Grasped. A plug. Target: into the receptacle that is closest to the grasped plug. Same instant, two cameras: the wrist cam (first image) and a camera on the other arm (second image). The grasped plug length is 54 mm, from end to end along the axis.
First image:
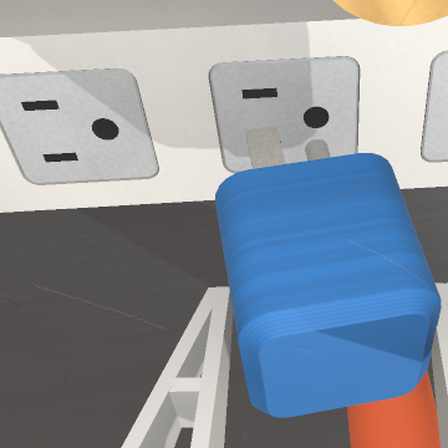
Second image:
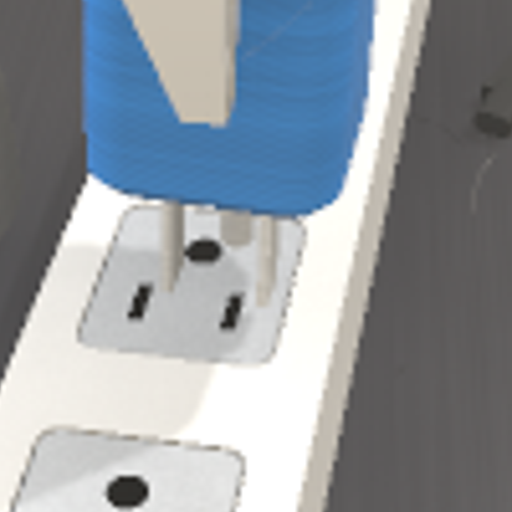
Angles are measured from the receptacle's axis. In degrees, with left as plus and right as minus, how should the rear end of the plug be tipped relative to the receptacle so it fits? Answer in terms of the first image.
+8°
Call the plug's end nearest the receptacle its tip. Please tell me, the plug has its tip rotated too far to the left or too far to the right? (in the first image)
Too far to the left.
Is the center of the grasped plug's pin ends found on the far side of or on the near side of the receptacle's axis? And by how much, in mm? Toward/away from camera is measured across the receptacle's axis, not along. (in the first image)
far side, 4.8 mm
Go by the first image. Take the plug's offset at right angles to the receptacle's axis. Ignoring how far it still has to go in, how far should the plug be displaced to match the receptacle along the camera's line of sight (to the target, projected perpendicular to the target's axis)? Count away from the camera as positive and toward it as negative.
-4.8 mm
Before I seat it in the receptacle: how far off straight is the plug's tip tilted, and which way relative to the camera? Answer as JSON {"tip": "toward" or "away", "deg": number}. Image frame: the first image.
{"tip": "toward", "deg": 3}
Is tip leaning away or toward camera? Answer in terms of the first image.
toward
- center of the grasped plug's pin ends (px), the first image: (287, 150)
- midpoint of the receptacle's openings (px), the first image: (287, 119)
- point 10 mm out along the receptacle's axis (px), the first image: (289, 150)
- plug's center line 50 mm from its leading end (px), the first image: (339, 349)
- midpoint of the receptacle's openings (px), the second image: (194, 280)
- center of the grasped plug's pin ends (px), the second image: (227, 265)
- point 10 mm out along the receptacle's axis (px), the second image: (189, 225)
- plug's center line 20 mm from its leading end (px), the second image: (231, 137)
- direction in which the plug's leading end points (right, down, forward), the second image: [-0.09, 0.81, 0.58]
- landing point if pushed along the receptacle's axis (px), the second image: (228, 286)
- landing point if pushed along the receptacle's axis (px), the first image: (287, 138)
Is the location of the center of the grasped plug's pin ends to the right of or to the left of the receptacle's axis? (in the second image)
right
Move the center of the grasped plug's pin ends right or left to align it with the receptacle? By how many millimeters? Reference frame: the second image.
left, 4.6 mm
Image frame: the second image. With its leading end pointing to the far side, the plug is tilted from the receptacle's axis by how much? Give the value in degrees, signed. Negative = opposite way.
-6
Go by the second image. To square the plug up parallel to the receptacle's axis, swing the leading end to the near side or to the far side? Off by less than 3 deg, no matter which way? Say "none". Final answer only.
far side
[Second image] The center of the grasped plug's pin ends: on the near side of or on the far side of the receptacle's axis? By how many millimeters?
near side, 1.7 mm
